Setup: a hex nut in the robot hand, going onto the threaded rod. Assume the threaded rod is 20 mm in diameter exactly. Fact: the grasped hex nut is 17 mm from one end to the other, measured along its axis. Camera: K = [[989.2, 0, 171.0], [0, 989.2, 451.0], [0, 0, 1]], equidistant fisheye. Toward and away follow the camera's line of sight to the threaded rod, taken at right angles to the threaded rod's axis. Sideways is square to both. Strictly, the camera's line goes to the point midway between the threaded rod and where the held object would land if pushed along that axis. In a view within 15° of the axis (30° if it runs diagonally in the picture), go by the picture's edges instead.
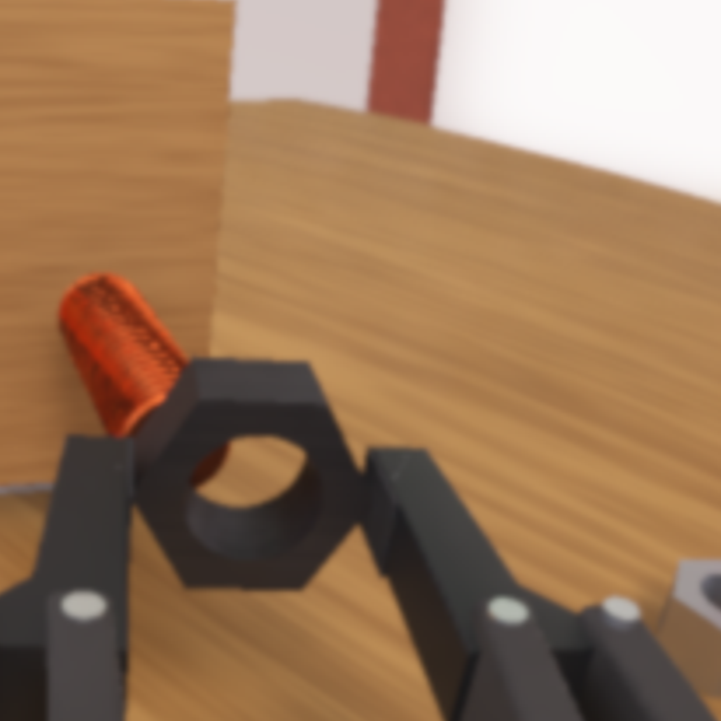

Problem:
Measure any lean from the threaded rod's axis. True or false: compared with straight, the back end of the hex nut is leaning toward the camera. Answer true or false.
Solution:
true
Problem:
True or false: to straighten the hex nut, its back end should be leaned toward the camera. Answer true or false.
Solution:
false
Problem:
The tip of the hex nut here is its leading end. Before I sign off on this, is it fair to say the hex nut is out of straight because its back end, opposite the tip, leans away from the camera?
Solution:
No
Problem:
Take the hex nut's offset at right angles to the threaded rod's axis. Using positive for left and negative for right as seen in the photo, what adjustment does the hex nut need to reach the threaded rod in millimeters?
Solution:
+9 mm
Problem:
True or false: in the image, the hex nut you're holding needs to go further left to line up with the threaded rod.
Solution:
True
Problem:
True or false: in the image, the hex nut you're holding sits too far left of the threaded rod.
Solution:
False
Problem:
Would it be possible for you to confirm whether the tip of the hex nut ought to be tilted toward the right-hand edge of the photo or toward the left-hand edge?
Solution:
It ought to be tilted toward the left-hand edge.
